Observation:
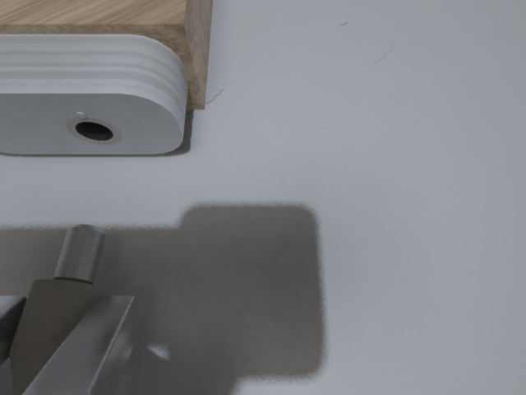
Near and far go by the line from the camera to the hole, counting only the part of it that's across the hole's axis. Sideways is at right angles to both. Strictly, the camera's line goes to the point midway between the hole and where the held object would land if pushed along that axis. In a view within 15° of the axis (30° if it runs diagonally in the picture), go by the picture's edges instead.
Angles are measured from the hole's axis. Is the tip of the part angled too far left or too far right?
Too far right

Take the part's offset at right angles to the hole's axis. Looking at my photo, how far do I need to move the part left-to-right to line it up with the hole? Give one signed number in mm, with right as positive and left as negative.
-3 mm

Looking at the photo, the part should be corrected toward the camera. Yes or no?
Yes
